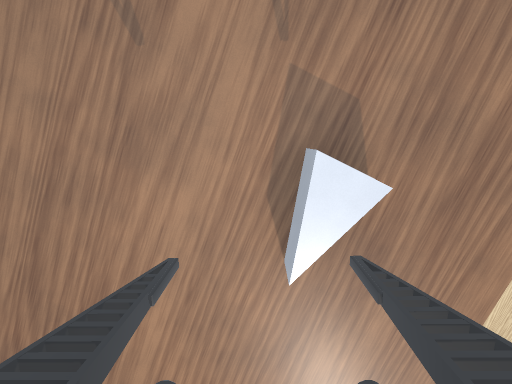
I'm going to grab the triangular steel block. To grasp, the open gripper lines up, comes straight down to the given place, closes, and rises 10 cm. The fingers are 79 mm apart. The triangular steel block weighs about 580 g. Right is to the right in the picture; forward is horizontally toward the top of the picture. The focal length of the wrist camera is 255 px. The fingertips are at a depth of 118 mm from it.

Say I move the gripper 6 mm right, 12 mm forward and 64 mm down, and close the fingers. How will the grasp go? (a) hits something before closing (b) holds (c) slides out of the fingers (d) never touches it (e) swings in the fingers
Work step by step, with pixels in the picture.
Open fingertips: (215, 204) and (328, 202)
Their height above the table: 10 mm
Way in: a finger hits the triangular steel block at (339, 214).
Answer: a

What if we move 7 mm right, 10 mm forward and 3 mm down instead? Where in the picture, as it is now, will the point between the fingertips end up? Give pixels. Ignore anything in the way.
(279, 238)

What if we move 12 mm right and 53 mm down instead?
(280, 224)

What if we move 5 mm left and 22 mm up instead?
(249, 288)
